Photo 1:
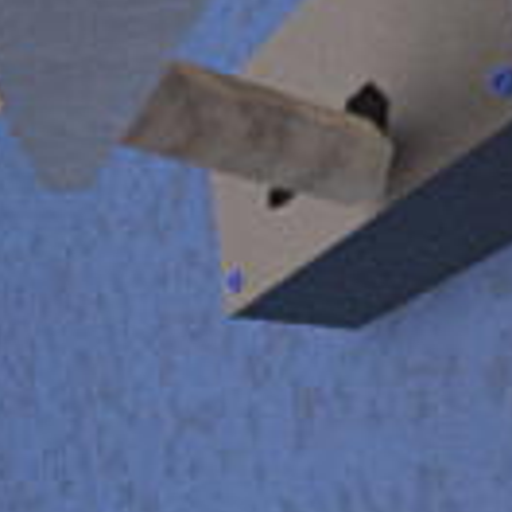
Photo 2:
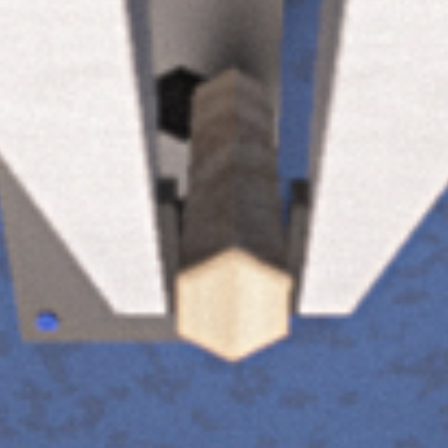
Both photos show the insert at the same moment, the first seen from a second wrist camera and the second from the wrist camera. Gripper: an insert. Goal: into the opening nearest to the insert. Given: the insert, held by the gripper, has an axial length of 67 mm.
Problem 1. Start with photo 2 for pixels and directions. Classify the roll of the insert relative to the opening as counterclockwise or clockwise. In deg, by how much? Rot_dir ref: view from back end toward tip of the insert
0°
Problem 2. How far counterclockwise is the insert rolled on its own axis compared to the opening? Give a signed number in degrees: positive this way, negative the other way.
0
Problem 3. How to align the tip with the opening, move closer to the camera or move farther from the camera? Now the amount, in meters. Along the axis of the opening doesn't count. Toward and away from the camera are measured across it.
Farther, 0.0010 m
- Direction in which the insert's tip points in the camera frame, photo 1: [0.85, 0.22, 0.48]
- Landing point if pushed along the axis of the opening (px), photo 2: (233, 102)
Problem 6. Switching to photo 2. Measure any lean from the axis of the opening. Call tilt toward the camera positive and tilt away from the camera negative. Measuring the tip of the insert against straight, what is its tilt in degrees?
-10°
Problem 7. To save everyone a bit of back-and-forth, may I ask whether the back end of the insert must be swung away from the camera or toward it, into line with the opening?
Away
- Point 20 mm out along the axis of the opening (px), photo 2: (176, 169)
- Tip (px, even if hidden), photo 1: (363, 164)
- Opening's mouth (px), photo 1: (364, 122)
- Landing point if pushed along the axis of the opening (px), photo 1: (375, 166)
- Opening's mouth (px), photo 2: (181, 104)
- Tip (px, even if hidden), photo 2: (233, 109)
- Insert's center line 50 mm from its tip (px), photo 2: (233, 243)
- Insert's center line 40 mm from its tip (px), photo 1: (163, 105)
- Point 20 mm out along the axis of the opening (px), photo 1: (261, 103)
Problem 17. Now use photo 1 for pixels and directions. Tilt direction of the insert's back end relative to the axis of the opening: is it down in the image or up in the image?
Up
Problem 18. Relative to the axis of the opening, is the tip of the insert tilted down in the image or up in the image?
Down
